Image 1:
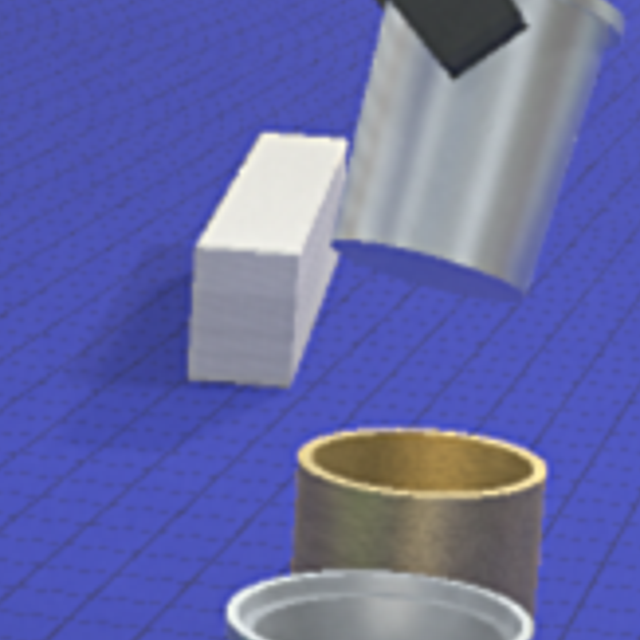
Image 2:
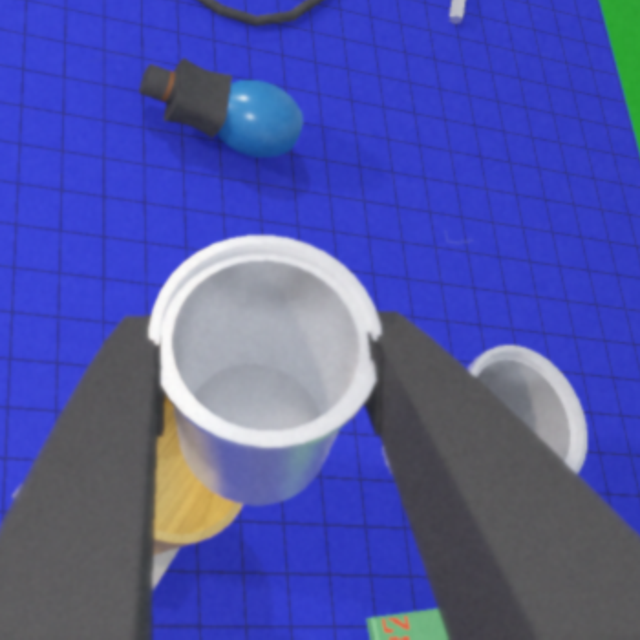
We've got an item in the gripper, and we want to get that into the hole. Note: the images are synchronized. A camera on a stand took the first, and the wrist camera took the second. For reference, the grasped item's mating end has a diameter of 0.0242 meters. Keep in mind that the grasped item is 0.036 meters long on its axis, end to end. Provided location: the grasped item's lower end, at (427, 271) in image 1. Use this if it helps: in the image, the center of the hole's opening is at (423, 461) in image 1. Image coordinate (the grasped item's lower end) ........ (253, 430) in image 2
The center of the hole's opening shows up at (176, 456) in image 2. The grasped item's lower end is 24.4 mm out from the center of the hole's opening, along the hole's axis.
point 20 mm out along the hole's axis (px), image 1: (434, 301)
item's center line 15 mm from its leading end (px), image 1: (461, 152)
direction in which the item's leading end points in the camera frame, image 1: [-0.25, 0.95, -0.21]
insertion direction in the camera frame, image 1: [-0.09, 0.98, 0.18]
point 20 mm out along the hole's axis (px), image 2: (223, 431)
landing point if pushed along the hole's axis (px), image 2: (193, 459)
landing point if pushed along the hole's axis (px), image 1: (413, 468)
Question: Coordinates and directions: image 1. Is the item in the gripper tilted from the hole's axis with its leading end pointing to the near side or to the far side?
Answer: near side
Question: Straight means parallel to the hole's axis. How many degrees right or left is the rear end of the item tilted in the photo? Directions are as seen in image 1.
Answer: 11° right.
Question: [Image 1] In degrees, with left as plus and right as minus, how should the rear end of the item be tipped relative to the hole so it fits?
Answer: +11°
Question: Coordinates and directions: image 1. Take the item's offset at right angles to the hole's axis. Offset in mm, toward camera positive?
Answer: 3.1 mm
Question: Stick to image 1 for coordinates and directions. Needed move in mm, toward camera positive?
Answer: -3.1 mm
